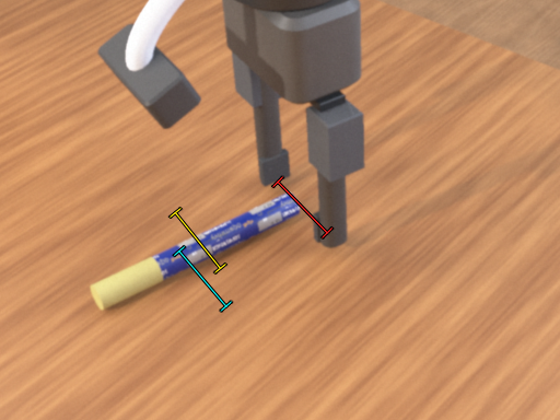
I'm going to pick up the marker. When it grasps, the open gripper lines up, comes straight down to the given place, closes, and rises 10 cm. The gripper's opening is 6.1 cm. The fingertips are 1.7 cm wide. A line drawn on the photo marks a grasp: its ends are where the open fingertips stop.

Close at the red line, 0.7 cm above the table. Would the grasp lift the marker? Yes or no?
Yes
